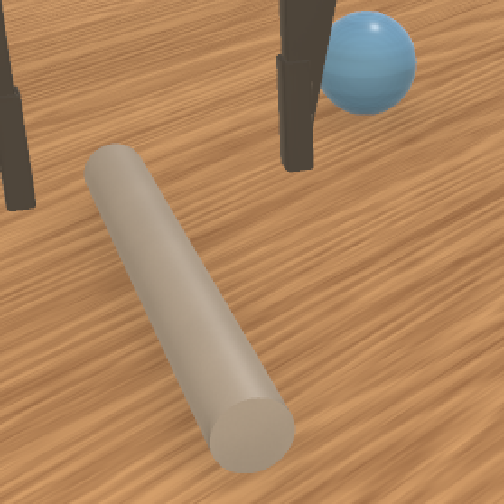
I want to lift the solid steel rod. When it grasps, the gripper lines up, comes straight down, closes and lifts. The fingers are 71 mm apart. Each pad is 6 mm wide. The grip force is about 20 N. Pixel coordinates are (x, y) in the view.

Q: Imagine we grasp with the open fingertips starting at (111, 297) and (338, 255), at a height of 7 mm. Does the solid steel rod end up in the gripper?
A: Yes
